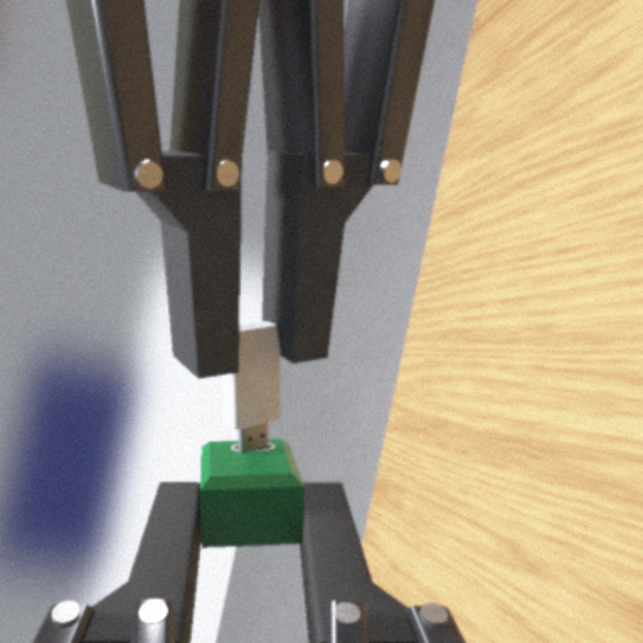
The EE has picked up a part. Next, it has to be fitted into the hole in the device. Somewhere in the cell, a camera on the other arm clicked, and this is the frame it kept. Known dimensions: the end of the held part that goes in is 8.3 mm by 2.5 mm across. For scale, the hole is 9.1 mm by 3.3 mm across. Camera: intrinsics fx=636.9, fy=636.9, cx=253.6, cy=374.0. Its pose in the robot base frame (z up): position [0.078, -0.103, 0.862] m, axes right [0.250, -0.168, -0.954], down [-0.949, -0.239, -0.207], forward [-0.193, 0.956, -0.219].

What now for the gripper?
Tilt the part's rear end 3.2 degrees away from the camera, pivoting on its leading end. Twist it 28.3 degrees clockwise, as seen from its rear end. Move the part 1.5 mm away from the camera. Then guide it straight in.
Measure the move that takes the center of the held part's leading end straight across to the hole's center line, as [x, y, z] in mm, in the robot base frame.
[0.0, 1.5, -0.2]
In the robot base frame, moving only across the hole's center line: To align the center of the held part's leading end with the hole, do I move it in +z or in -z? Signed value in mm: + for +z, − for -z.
-0.2
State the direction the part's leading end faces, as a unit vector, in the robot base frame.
[-0.96, 0.05, -0.28]
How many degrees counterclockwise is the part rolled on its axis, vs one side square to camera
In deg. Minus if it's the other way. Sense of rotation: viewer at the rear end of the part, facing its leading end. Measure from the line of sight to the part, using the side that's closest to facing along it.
32.1
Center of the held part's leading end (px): [253, 448]
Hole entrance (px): [253, 447]
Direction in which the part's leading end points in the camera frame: [0.02, 0.95, 0.30]
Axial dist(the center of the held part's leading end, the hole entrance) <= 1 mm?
Yes
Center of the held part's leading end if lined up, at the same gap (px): [253, 445]
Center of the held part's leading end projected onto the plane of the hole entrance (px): [253, 449]
